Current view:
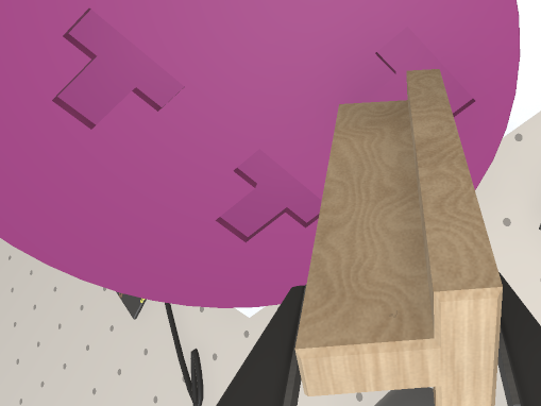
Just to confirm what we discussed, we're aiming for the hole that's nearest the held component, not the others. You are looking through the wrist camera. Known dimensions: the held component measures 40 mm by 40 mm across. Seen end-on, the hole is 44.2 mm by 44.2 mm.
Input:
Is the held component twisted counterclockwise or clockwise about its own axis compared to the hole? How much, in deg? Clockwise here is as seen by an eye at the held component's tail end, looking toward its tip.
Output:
clockwise, 38°
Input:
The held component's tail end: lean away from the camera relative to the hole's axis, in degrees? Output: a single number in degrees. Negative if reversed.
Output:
1
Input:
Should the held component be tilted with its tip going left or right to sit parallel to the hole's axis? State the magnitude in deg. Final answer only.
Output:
right, 1°
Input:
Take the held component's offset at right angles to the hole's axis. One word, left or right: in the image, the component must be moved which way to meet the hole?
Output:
right
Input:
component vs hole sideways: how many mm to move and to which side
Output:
5 mm, right
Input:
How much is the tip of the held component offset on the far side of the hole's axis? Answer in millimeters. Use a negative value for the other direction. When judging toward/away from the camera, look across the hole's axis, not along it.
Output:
4
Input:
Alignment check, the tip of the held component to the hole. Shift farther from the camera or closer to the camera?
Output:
closer
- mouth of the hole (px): (401, 97)
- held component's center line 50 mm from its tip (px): (393, 202)
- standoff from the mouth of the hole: 7 mm
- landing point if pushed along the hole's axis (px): (390, 106)
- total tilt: 1°
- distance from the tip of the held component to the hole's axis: 6 mm
